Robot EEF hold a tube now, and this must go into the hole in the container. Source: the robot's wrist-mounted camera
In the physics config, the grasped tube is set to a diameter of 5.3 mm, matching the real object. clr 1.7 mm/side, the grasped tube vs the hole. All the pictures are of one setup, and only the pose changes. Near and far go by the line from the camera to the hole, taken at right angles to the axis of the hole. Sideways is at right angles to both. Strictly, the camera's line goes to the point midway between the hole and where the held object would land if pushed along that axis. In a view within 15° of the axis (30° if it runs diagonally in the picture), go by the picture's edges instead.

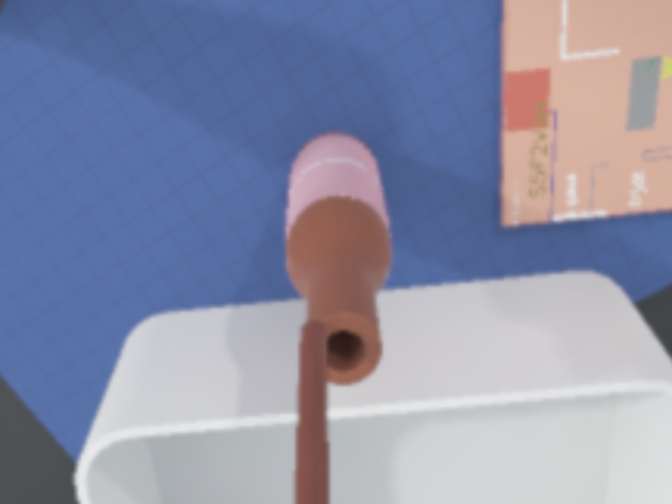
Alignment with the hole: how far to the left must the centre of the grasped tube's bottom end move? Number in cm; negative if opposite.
-0.6
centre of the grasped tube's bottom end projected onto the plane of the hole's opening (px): [313, 332]

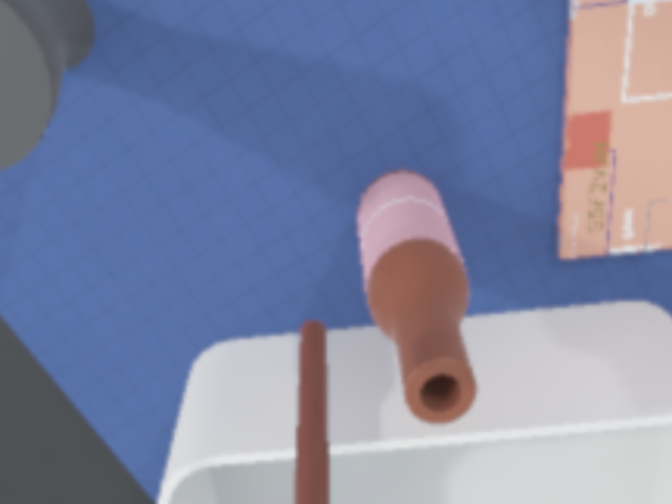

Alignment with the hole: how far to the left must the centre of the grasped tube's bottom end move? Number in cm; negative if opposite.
-2.4
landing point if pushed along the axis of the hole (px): [313, 320]

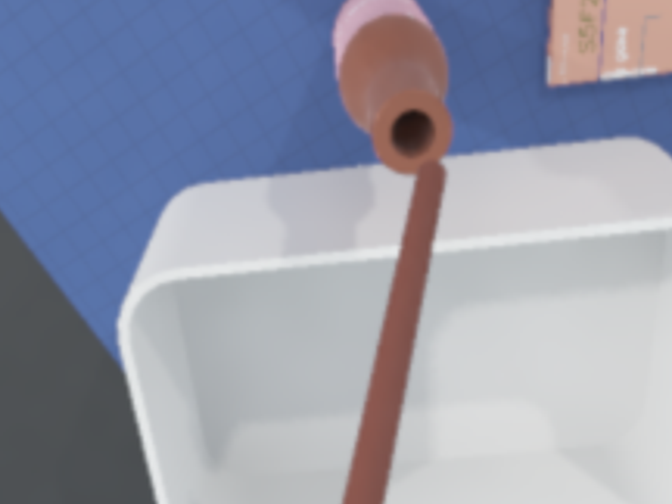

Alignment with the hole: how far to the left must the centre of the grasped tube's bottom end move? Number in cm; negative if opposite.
0.1
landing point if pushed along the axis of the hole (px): [419, 139]

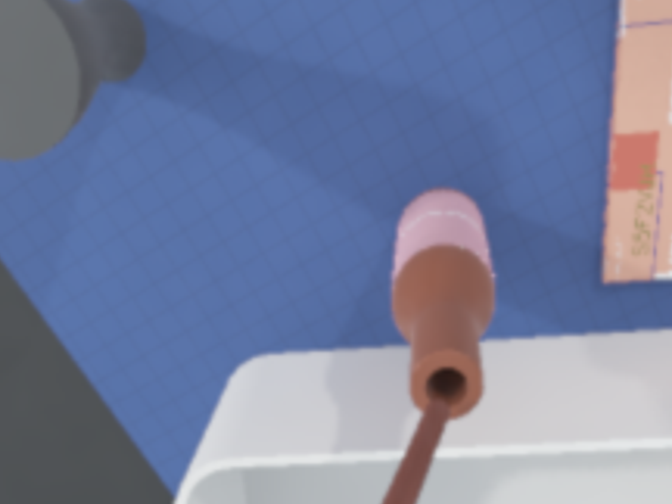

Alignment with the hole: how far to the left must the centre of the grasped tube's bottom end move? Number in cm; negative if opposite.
-0.2
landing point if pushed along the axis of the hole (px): [437, 400]

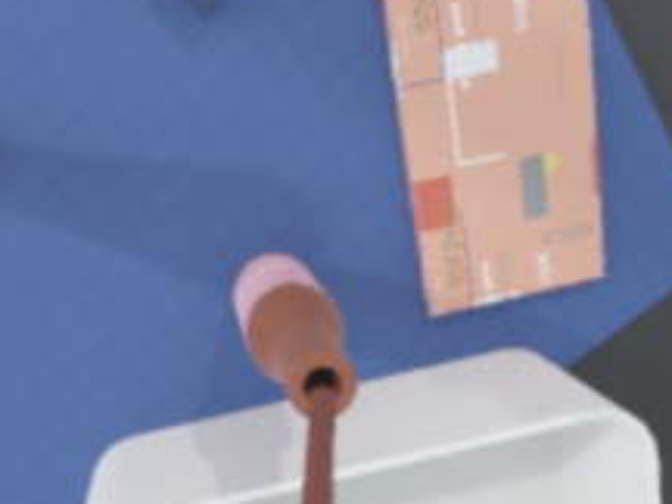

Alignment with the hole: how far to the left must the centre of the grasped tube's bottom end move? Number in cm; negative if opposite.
-0.1
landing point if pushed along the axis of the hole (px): [316, 386]

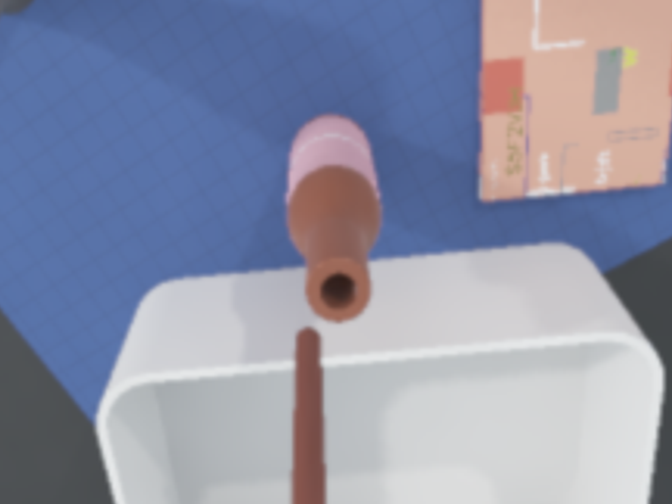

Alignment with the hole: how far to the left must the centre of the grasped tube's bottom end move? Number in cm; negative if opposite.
-0.7
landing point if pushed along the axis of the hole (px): [309, 274]
